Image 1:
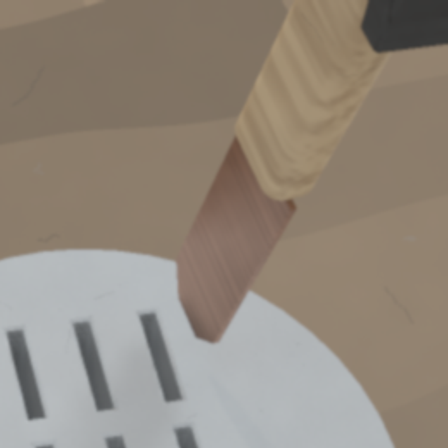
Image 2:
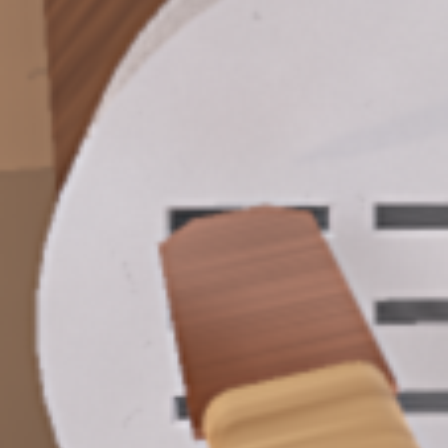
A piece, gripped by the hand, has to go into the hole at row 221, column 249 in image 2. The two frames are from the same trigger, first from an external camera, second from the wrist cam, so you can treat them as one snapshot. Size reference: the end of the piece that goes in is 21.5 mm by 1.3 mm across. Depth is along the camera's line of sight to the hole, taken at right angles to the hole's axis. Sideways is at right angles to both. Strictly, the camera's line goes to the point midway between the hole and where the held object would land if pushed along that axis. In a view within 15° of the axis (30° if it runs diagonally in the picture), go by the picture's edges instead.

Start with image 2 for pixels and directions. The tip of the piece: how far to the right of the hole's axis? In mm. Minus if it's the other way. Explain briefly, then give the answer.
Tip at (229, 213), hole at (249, 221)
Gap along the axis ≈ 10.1 mm
Pushed straight in, it lands at (232, 190)
Its miss has a component of 19.7 px left
Scale that way ≈ 6.71 px/mm
Offset = 19.7 / 6.71 = 2.9 mm
Final answer: -2.9
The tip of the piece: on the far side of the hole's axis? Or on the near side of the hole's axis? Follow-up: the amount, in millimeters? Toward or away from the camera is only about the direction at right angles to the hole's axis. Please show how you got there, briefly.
Image 2: tip at (229, 213), hole at (249, 221)
Image 1: tip at (188, 317), hole at (160, 355)
Let g be the gap along the axis, d the offset away from image 2's camera, and s the offset to the right in image 2
s ≈ -2.9 mm
In image 2 it looks -1.0 mm out along the axis: 0.35 g + 0.94 d + 0.02 s = -1.0
In image 1 it looks 9.6 mm out along the axis: 0.59 g - 0.31 d - 0.75 s = 9.6
Solving: g = 10.1 mm, d = -4.8 mm
Final answer: 4.8 mm to the near side
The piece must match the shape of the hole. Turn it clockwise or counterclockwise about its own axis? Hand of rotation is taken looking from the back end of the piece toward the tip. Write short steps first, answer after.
Across its tip, its midline runs from (193, 221) to (264, 206)
Matched to the hole, that would run from (193, 216) to (265, 211)
So it's rolled about 9° counterclockwise
Final answer: Clockwise
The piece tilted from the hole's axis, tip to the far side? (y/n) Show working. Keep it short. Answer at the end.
Tip at (229, 213)
50 mm back along its center line: (278, 359)
If it were straight, that would be at (213, 370)
The difference has a component of 13.8 px to the near side
At about 8.26 px/mm, that's 13.8 / 8.26 = 1.7 mm
Its back end leans asin(1.7 / 50) = 2° that way, so its tip points to the far side
Final answer: Yes
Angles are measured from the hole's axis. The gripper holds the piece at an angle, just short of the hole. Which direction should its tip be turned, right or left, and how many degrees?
Right, 8 degrees
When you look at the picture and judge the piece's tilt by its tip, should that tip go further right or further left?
The tip should go further right.
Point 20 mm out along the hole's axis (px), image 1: (177, 302)
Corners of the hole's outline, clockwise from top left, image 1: (138, 312), (156, 310), (183, 398), (165, 400)
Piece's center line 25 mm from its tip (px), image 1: (217, 261)
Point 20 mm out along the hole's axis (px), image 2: (245, 273)
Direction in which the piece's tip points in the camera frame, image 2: [-0.20, -0.27, 0.94]
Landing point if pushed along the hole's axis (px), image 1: (179, 343)
